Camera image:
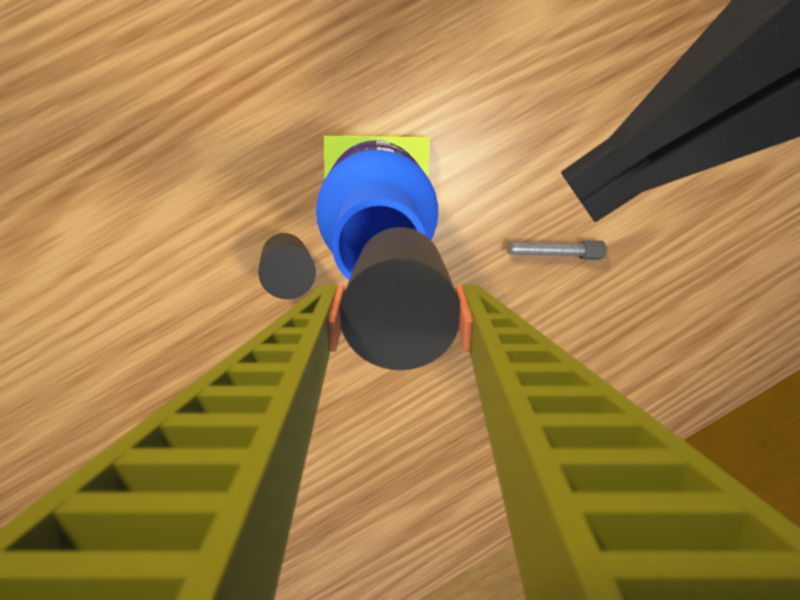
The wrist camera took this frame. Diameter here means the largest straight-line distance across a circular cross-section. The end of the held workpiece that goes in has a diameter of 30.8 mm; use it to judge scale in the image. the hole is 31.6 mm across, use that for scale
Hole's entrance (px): (379, 246)
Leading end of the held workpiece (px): (400, 268)
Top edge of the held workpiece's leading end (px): (400, 227)
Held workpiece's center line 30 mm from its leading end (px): (400, 302)
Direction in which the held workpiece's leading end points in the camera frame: [0.00, -0.38, 0.92]
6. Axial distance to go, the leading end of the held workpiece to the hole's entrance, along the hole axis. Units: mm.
Hard to tell when looking along the axis: about 11 to 32 mm. A side view would settle it.
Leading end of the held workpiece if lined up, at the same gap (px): (380, 268)
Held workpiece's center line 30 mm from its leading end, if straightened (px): (405, 299)
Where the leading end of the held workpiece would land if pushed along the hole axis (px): (396, 246)
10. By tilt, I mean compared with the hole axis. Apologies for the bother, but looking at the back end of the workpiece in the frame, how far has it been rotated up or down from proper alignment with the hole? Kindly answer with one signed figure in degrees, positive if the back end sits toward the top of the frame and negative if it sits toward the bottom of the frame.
-2°
